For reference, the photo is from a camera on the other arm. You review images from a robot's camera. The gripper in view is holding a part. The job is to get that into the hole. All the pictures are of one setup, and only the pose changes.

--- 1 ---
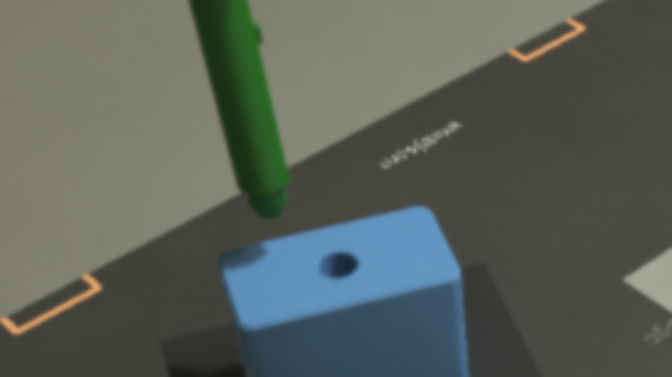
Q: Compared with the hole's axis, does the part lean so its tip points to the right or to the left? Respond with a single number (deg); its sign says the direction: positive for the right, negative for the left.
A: 2
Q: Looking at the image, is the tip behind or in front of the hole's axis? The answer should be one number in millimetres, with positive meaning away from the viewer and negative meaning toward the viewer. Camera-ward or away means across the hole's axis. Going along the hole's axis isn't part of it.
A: 7
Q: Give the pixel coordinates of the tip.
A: (271, 213)
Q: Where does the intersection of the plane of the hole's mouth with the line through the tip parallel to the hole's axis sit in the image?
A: (278, 249)

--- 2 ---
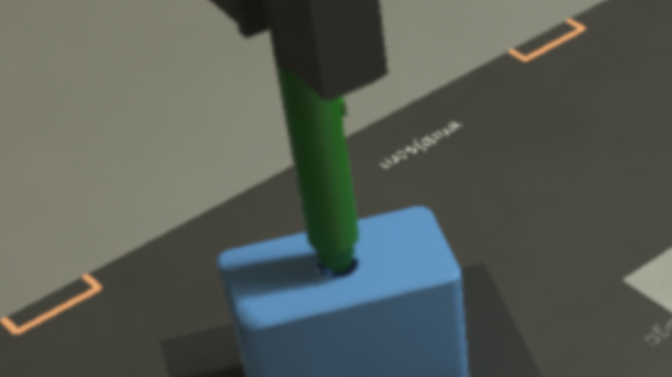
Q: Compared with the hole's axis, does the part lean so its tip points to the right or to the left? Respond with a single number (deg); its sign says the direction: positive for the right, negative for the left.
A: 0
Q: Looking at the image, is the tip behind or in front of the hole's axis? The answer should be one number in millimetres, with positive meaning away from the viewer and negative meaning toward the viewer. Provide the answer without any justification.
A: 0
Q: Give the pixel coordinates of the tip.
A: (337, 263)
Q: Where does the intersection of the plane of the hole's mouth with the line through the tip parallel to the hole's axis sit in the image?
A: (337, 264)

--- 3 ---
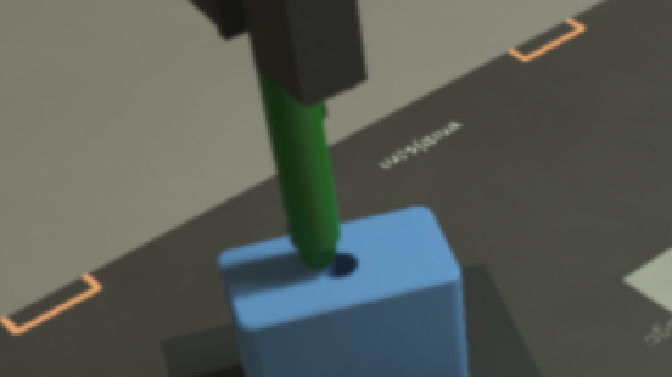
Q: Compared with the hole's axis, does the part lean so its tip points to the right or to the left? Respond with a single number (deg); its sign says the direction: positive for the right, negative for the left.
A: 0
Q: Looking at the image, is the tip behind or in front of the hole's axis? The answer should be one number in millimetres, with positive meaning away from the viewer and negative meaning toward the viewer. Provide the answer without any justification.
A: 1
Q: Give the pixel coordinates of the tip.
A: (319, 262)
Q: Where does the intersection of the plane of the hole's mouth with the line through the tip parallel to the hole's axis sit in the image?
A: (320, 263)

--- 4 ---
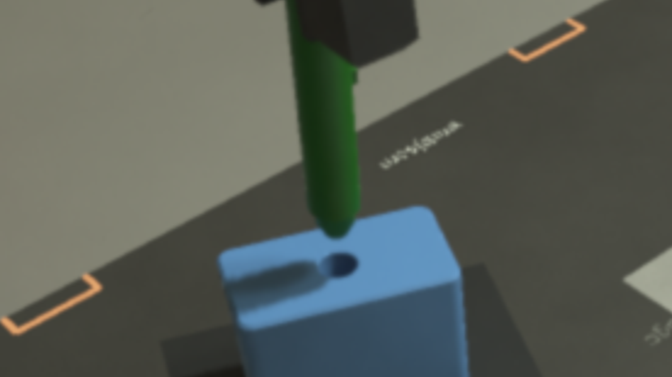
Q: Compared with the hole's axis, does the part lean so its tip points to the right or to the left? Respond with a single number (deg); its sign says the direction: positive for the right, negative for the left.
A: -3
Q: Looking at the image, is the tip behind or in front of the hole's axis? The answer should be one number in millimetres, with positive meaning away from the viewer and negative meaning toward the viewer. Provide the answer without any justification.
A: -1
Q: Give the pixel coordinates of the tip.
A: (336, 230)
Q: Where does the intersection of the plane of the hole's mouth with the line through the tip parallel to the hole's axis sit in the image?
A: (342, 268)

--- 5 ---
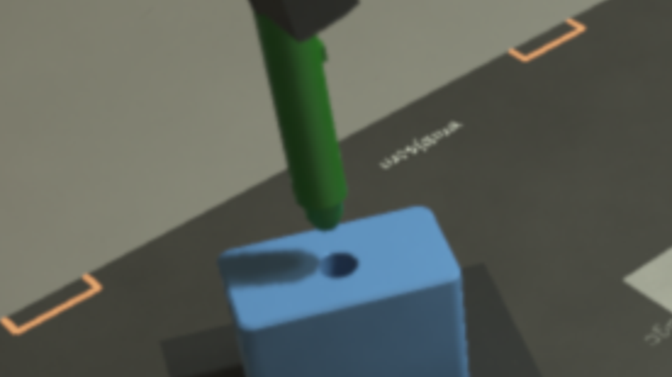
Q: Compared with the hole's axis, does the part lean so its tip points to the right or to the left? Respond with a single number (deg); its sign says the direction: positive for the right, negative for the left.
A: 2
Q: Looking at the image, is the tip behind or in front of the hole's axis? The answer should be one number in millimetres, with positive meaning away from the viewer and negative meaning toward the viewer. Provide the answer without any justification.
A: 1
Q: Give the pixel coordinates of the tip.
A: (326, 224)
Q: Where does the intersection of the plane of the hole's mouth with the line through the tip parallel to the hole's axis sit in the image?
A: (332, 260)

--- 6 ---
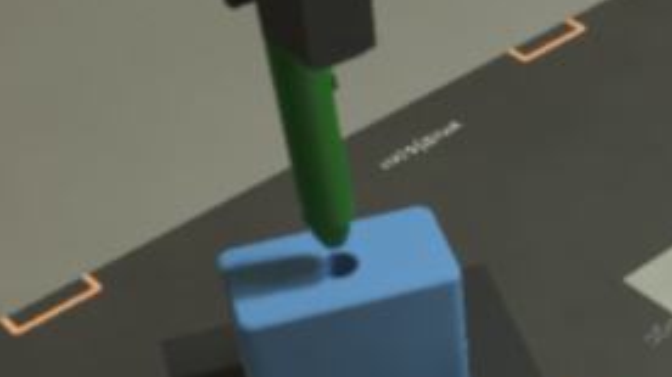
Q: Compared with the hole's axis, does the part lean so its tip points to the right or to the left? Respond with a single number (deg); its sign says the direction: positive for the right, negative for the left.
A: 2
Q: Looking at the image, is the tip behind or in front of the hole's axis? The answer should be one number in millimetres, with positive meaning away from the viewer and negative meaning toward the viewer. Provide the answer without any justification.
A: 0
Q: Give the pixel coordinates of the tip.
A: (333, 241)
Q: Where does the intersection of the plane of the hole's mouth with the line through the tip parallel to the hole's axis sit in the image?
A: (337, 264)

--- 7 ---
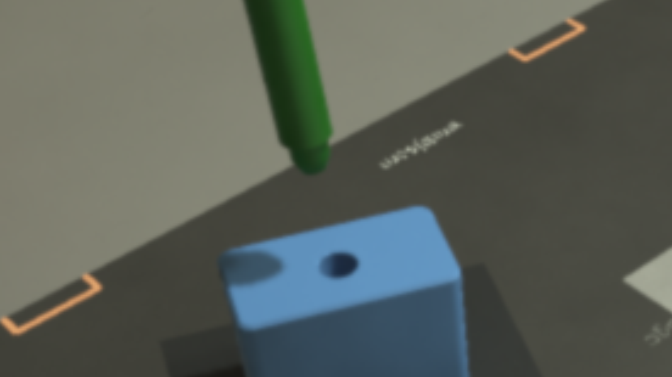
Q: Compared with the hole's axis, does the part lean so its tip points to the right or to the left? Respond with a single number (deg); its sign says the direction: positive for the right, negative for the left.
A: 3
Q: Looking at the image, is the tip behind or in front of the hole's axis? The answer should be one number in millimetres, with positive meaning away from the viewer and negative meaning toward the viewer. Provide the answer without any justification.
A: 2
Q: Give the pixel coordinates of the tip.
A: (313, 168)
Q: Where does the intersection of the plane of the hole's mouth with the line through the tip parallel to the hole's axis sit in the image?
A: (328, 257)

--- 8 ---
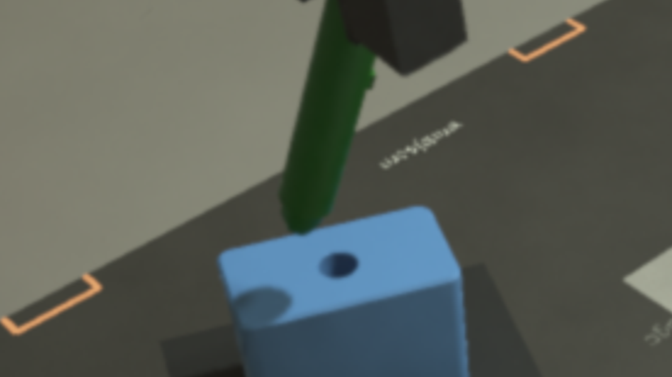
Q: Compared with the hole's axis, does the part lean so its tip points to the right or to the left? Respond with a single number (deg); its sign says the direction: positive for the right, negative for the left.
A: -19
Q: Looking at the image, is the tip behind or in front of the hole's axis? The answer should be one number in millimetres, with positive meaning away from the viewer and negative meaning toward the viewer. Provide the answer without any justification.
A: -6
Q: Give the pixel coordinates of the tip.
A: (298, 226)
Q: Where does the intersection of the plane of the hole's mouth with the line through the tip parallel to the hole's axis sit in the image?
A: (310, 291)
